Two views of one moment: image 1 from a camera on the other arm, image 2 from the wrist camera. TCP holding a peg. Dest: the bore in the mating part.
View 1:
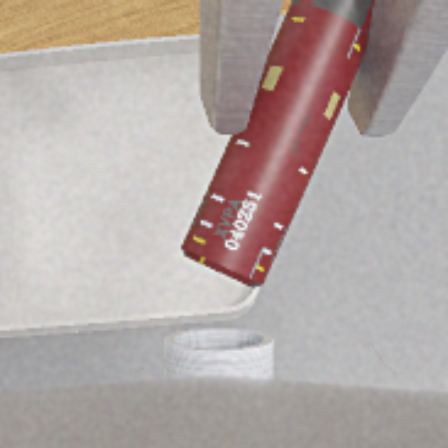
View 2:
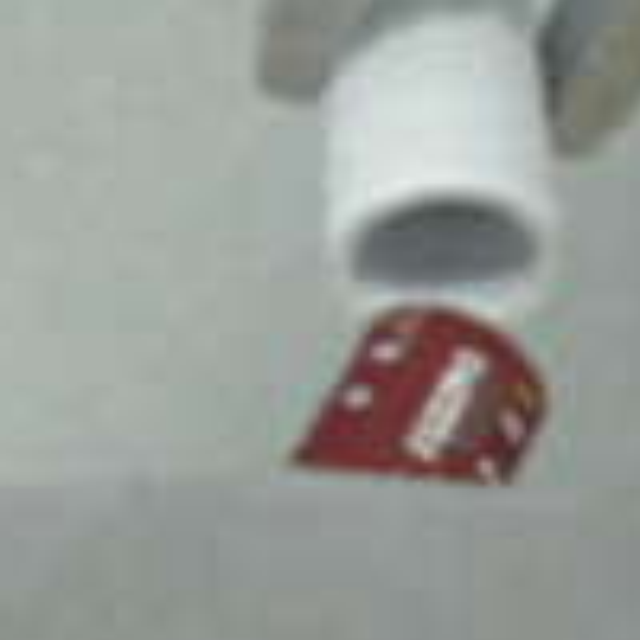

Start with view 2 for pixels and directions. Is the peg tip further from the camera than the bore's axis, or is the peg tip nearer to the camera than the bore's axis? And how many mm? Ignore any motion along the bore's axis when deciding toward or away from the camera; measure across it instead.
1.7 mm nearer

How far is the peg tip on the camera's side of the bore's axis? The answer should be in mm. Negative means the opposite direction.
1.7
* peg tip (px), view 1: [219, 272]
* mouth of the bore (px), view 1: [218, 338]
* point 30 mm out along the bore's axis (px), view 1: [217, 150]
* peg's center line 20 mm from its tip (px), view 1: [271, 156]
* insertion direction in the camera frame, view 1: [0.02, 0.99, 0.14]
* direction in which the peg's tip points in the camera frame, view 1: [-0.41, 0.91, 0.06]
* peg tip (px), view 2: [459, 365]
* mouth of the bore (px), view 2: [444, 264]
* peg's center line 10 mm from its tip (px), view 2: [403, 468]
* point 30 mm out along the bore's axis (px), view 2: [463, 608]
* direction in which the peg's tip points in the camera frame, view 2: [0.49, -0.67, 0.55]
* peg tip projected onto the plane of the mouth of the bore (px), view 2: [452, 248]
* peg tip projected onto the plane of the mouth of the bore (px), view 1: [219, 341]
